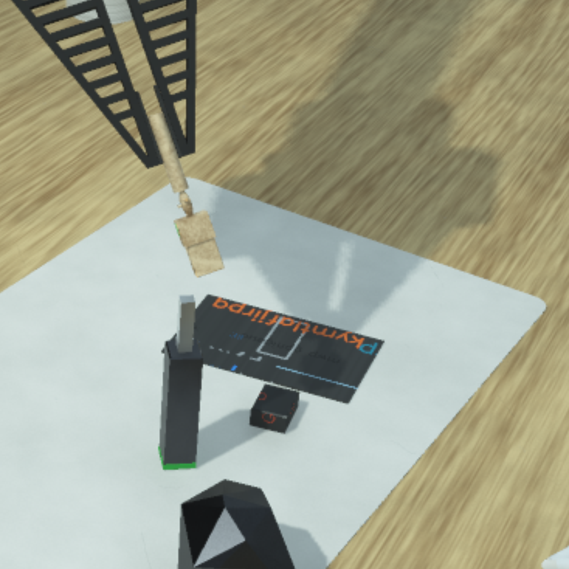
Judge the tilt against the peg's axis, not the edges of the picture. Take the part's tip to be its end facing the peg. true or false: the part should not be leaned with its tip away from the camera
false
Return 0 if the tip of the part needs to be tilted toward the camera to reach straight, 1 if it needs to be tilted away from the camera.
1
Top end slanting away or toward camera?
away
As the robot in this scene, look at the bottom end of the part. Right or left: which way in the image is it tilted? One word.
right
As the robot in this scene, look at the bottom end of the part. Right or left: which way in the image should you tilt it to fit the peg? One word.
left
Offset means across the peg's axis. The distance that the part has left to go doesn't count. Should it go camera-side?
Yes.
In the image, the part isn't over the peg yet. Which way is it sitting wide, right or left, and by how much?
Right, 7.5 mm
